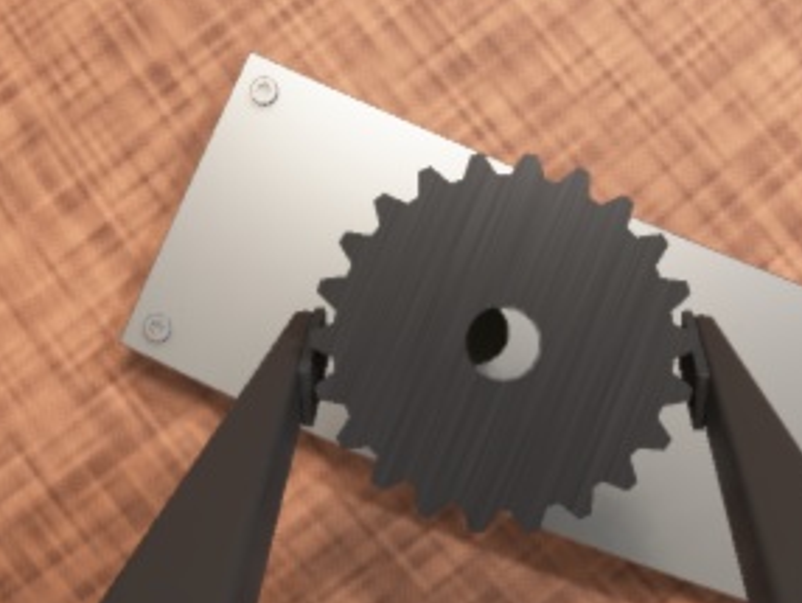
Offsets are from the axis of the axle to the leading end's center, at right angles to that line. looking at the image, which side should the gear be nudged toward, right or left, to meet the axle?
left
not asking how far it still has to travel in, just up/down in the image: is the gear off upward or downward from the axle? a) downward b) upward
a
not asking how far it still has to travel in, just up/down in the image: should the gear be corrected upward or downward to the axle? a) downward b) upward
b
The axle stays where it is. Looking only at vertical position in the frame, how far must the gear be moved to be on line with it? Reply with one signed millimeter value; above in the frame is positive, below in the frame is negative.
+1.3 mm
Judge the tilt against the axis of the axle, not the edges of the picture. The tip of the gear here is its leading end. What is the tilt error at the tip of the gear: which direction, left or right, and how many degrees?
Right, 3°
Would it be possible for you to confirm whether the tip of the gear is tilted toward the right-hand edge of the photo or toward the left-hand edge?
It is tilted toward the right-hand edge.
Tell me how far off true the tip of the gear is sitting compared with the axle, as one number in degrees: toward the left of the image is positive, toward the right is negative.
-3°
